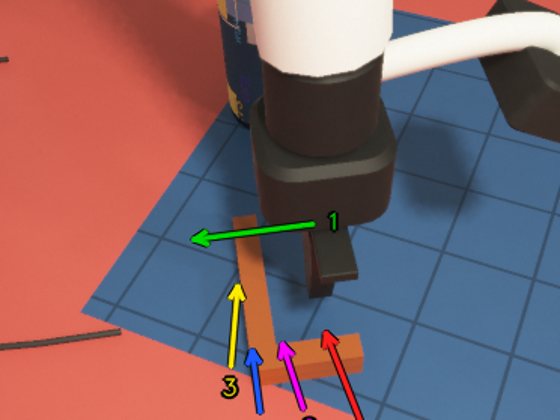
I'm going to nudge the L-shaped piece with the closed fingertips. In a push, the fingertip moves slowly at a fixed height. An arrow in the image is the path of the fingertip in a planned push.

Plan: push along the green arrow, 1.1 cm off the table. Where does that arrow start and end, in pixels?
From (312, 224) to (194, 239)

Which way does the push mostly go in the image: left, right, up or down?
left

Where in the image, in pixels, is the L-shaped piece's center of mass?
(273, 313)

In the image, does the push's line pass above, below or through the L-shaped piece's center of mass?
Above it

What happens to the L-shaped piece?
It slides, and turns counterclockwise by about 30° (seen from above).
